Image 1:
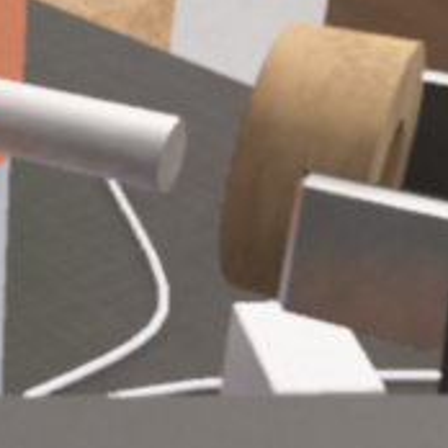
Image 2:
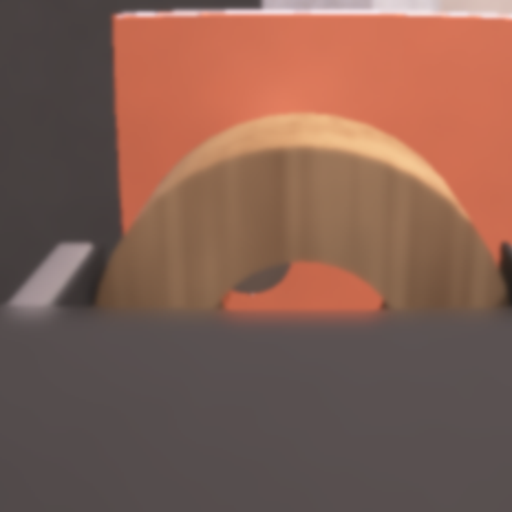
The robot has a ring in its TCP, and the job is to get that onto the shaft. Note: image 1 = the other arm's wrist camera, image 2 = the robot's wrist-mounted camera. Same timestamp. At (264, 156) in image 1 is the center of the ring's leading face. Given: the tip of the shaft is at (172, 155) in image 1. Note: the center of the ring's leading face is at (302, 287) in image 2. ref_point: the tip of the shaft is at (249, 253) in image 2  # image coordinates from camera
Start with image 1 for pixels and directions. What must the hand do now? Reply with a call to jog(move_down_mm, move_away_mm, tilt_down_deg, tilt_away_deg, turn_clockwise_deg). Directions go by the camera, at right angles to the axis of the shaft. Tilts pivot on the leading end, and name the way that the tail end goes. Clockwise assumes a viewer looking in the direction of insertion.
jog(2.6, -5.6, 0, 0, 0)
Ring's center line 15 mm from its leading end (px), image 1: (377, 181)
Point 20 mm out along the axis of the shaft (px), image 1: (320, 189)
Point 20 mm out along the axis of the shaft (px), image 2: (235, 323)
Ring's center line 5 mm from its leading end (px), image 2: (302, 305)
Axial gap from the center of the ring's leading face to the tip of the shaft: 0.0108 m
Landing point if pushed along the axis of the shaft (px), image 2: (302, 253)
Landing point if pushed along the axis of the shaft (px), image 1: (188, 139)

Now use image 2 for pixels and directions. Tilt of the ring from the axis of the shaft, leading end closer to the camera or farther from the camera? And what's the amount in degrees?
0°

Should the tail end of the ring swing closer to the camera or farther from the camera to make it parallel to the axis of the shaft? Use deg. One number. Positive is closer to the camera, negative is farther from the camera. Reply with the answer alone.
0
